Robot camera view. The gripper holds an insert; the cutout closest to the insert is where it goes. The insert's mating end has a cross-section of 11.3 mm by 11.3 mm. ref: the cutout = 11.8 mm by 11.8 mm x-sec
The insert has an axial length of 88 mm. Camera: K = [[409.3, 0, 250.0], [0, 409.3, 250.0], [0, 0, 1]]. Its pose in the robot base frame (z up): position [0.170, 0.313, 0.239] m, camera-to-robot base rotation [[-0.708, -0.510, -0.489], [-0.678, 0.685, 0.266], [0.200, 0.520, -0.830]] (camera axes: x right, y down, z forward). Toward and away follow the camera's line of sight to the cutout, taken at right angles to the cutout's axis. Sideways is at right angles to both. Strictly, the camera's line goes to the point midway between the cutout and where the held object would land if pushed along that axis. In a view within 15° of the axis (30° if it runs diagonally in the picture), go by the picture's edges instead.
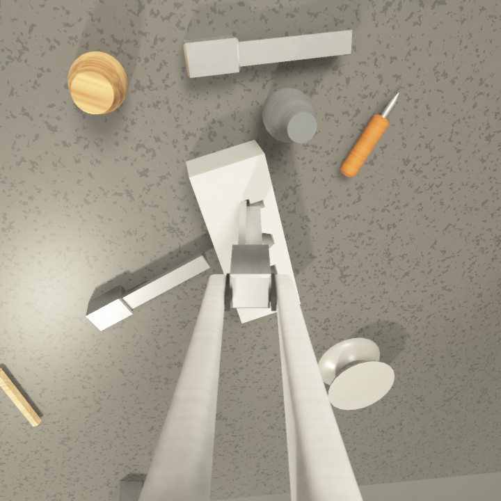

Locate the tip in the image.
(250, 209)

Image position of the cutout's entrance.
(254, 206)

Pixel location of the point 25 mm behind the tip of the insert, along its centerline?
(250, 226)

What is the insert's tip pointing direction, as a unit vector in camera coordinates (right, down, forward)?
[0.00, -0.45, 0.89]

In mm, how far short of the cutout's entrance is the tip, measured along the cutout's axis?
4 mm

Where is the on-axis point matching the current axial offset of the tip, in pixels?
(255, 209)

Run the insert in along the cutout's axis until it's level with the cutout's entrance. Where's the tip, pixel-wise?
(249, 206)

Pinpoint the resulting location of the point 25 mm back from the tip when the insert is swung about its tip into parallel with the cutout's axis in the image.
(259, 230)

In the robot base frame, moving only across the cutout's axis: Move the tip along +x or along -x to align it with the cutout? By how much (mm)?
3 mm -x

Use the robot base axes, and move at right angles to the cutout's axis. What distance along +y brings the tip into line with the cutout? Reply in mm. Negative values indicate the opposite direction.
-2

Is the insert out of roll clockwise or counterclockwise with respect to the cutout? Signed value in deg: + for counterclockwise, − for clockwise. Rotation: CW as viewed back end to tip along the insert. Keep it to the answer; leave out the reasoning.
-15

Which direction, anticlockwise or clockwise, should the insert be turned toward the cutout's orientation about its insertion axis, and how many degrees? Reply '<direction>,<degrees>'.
anticlockwise,15

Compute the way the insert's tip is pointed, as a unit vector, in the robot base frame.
[-0.20, -0.07, -0.98]

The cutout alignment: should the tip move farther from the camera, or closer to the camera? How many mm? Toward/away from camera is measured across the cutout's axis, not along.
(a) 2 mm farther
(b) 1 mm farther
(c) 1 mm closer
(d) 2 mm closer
a

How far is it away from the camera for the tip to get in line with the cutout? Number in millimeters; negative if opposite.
+2

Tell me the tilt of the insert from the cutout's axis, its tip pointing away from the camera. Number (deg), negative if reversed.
+9

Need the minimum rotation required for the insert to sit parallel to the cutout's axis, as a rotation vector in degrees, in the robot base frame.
[4, -12, 0]

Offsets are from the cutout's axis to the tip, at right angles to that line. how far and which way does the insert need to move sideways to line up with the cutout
3 mm right

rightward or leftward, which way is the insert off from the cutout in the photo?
leftward

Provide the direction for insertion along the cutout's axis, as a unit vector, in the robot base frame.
[0.00, 0.00, -1.00]

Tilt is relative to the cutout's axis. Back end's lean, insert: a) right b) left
b

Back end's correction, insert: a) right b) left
a
